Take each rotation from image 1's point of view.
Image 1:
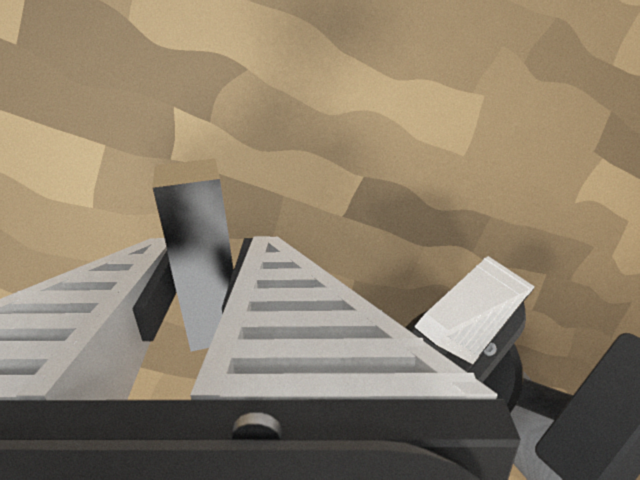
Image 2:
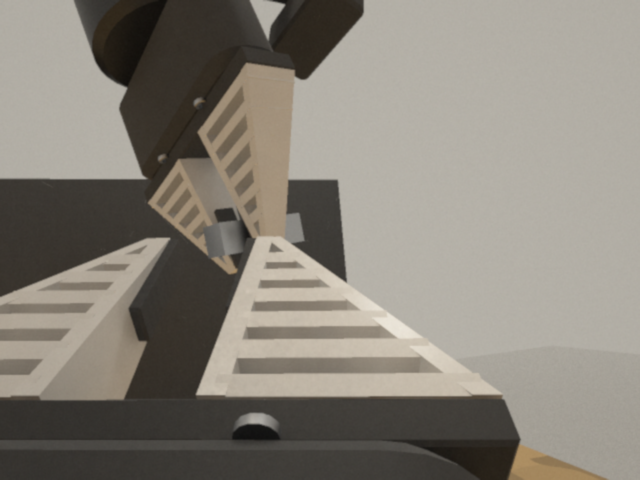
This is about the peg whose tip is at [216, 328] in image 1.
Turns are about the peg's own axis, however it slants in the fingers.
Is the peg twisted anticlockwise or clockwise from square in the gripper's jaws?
Anticlockwise
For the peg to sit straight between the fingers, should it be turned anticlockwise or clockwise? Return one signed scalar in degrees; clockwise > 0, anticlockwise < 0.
17
